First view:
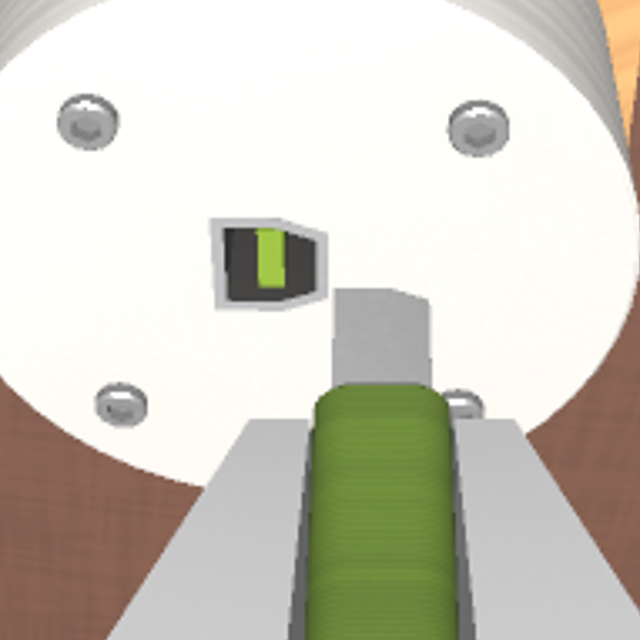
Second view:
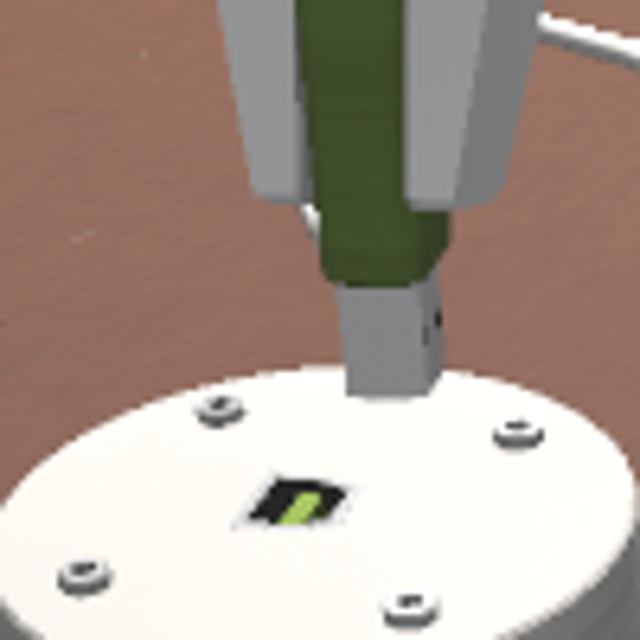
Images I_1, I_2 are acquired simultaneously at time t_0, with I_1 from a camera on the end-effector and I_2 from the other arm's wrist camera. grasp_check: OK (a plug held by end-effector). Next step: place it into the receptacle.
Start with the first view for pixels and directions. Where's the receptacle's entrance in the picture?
(270, 265)
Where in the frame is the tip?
(382, 323)
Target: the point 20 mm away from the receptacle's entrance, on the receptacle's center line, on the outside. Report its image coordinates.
(257, 443)
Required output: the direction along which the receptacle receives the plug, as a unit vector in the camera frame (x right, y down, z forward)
[0.00, -0.63, 0.78]
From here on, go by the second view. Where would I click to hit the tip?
(399, 381)
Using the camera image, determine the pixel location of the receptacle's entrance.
(299, 502)
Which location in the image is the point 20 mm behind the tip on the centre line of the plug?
(380, 177)
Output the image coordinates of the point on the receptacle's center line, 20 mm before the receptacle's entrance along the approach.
(276, 307)
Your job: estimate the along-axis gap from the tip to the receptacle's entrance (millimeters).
11.1
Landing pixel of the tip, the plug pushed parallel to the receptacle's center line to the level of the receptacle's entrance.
(409, 488)
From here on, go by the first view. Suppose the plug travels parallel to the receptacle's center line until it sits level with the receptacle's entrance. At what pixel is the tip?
(382, 229)
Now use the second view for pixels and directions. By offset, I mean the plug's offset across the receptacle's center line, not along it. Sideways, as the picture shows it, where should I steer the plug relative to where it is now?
Further left
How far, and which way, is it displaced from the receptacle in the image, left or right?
10.3 mm right
